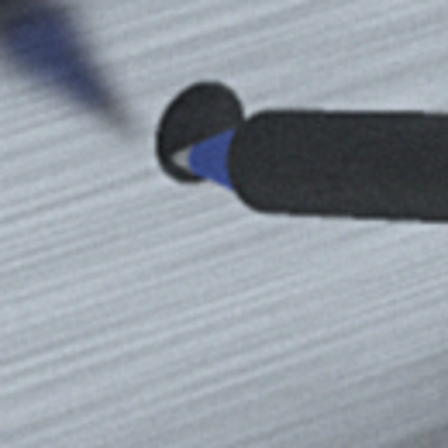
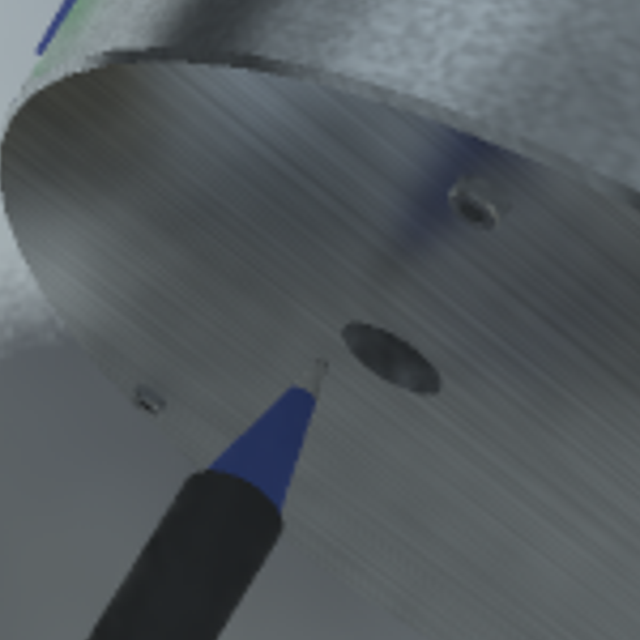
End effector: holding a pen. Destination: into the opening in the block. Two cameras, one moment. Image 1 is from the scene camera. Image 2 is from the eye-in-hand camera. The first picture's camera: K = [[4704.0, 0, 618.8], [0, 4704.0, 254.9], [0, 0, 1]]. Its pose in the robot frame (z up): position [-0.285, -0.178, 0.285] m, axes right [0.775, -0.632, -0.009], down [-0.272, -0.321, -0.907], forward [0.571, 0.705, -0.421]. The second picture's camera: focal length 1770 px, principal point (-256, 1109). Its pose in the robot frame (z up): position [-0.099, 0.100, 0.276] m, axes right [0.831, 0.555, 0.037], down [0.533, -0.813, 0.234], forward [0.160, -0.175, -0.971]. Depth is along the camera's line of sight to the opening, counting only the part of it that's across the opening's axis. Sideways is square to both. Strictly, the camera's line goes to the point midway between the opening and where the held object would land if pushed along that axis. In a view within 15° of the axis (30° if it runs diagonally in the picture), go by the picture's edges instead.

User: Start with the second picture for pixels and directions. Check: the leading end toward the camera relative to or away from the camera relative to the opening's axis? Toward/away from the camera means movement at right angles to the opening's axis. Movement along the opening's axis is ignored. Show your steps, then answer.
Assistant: The second picture: leading end at (322, 362), opening at (391, 359)
The first picture: leading end at (178, 158), opening at (200, 132)
Let g be the gap along the axis, d the offset away from the second picture's camera, and s the offset to the right in the second picture
s ≈ -4.8 mm
In the second picture it looks 3.1 mm out along the axis: 0.95 g + 0.32 d = 3.1
In the first picture it looks 3.0 mm across the axis (down is positive): 0.65 d - 0.76 s = 3.0
Solving: g = 3.6 mm, d = -1.0 mm
=> toward

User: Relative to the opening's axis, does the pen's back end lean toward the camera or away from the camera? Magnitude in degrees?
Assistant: toward, 17°

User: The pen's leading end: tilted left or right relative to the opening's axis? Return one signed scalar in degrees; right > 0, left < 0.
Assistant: -3
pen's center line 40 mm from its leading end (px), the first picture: (421, 167)
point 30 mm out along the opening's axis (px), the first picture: (393, 235)
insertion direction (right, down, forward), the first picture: [-0.63, -0.32, 0.71]
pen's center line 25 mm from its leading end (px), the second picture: (181, 591)
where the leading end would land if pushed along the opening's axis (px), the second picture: (348, 325)
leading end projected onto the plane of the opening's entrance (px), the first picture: (156, 146)
